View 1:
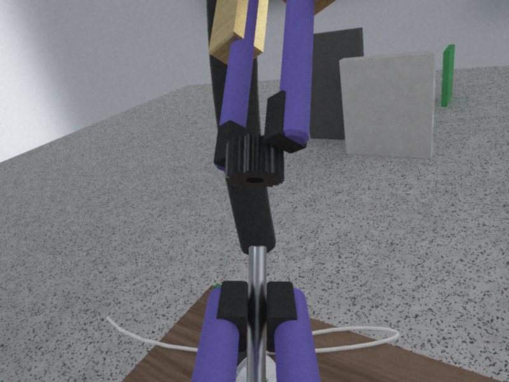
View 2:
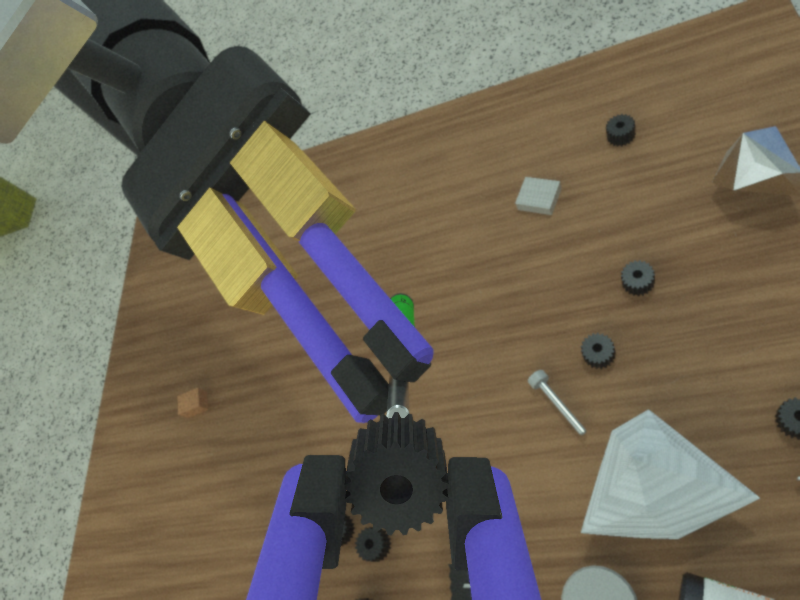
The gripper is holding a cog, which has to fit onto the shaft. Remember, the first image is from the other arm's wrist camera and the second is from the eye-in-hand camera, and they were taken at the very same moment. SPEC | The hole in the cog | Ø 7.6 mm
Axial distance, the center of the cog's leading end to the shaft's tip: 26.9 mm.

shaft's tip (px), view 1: (257, 246)
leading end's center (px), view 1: (254, 180)
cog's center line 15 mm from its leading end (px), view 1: (255, 146)
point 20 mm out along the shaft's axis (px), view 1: (258, 197)
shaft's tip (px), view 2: (398, 416)
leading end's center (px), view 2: (397, 455)
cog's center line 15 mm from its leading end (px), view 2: (396, 489)
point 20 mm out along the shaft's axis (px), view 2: (397, 449)
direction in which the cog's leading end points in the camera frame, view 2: [0.00, -0.25, 0.97]
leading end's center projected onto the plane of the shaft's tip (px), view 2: (398, 409)
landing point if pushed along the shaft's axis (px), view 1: (253, 246)

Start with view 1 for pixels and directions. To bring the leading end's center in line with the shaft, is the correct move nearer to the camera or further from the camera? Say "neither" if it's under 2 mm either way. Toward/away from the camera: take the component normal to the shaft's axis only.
neither

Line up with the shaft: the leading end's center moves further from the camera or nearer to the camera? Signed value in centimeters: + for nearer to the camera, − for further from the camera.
-0.1

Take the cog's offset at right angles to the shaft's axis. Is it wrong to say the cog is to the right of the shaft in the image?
Yes

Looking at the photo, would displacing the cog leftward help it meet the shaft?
No

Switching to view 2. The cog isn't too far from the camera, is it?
No, it isn't.

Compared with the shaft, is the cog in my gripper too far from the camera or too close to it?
It's too close to the camera.
